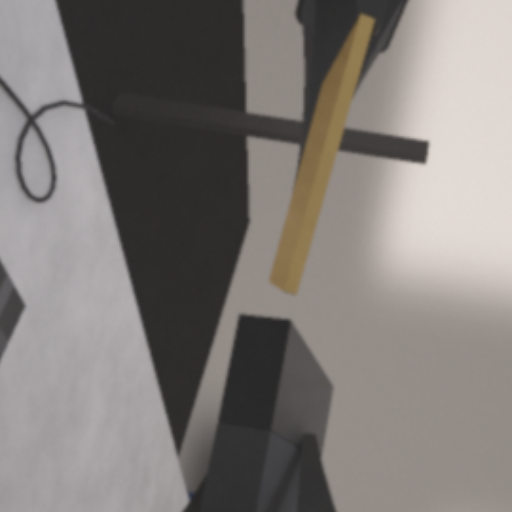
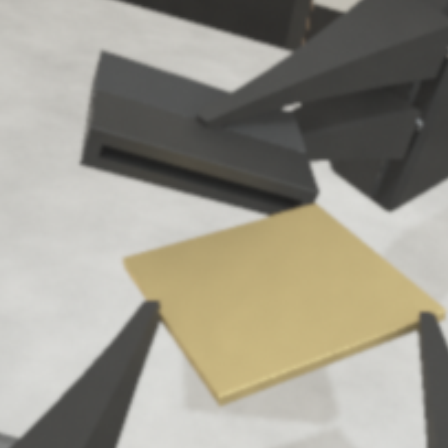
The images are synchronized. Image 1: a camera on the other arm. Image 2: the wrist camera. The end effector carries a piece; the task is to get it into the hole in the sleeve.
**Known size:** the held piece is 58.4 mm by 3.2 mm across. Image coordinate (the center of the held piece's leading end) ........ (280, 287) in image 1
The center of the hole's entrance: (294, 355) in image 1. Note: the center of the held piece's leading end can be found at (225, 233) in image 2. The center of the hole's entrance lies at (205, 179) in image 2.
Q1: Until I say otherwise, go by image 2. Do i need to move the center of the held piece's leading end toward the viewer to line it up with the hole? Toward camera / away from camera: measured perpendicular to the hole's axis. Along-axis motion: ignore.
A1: yes
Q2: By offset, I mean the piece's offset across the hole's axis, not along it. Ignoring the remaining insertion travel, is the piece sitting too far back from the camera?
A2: Yes.
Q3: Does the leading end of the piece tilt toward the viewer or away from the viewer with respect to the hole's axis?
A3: away
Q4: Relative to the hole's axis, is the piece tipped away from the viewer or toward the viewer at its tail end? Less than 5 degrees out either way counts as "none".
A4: none
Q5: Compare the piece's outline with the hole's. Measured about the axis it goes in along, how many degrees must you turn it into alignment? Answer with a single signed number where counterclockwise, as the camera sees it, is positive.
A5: -22 degrees
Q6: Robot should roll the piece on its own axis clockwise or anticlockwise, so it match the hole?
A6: clockwise
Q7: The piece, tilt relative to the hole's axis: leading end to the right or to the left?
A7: left
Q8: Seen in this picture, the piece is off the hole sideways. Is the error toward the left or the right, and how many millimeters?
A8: Toward the right, 3.7 mm
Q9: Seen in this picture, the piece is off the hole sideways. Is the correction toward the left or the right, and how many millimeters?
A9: Toward the left, 3.7 mm
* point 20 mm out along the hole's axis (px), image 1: (307, 286)
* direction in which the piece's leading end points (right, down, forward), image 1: [-0.28, 0.94, 0.17]
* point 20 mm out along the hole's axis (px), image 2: (209, 217)
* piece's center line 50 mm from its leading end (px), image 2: (317, 329)
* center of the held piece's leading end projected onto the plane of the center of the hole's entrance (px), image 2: (220, 202)
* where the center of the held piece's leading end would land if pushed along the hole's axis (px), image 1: (269, 346)
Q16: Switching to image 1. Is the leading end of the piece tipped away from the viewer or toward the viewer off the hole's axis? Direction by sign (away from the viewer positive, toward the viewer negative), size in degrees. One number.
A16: +20
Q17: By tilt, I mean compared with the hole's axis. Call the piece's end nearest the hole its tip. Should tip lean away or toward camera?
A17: toward
